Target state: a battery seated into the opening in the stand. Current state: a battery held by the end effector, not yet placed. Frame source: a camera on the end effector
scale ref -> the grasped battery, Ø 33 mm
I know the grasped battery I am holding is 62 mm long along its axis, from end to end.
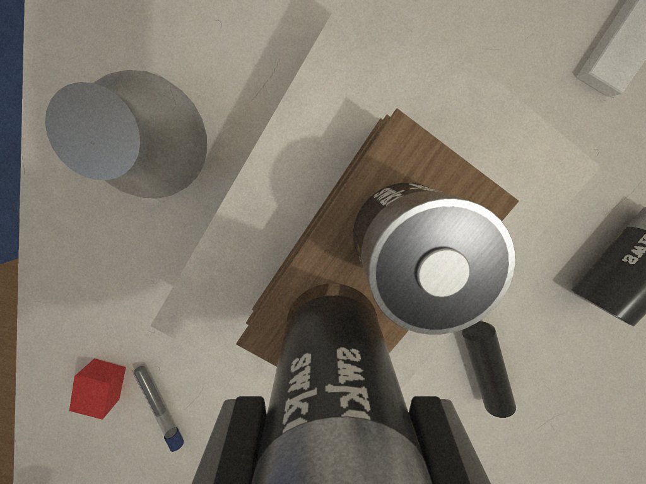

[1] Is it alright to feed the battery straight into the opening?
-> Yes. It's lined up and straight, so guide it straight in.
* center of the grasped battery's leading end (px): (332, 338)
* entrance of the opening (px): (332, 325)
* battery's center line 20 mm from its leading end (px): (335, 381)
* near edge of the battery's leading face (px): (330, 294)
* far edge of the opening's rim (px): (334, 363)
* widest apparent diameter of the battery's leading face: 97 px
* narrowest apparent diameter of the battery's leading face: 84 px
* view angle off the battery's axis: 34 degrees
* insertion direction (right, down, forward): [0.00, -0.28, 0.96]
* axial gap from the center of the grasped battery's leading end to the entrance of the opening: 8 mm
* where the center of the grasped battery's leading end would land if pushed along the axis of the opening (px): (332, 325)
